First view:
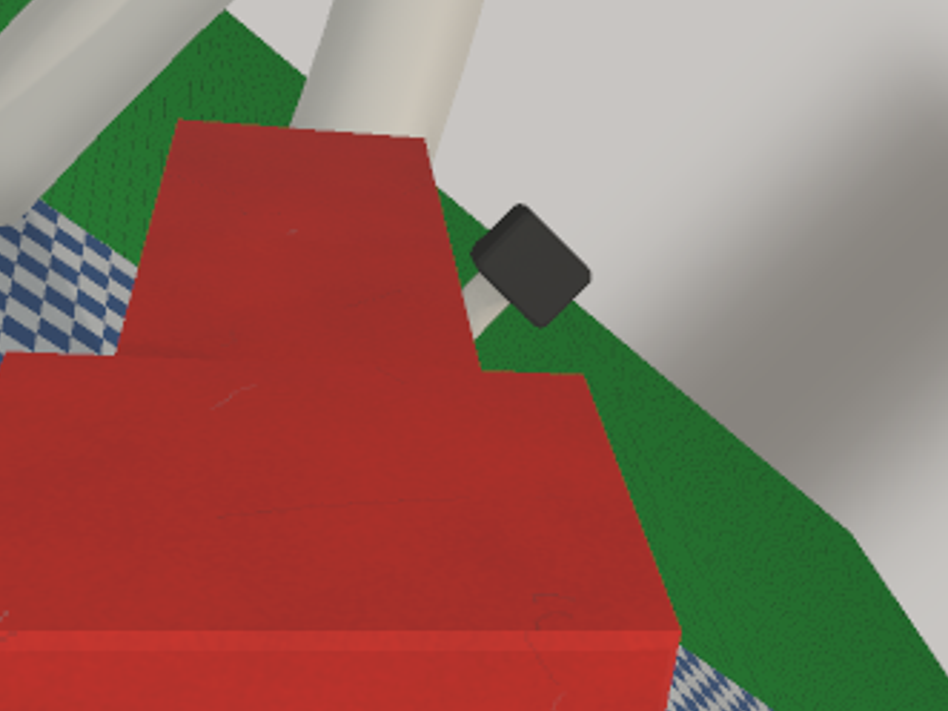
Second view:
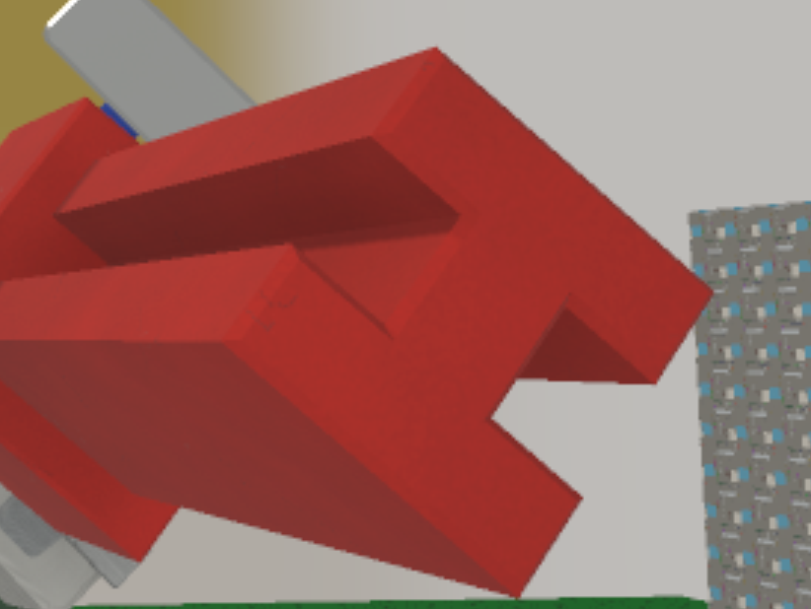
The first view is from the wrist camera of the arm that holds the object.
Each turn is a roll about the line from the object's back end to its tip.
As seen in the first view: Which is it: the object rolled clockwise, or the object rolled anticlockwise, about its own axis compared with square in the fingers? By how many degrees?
Clockwise, 7 degrees

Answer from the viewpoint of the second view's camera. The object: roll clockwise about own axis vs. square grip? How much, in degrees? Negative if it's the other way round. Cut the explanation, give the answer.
-7
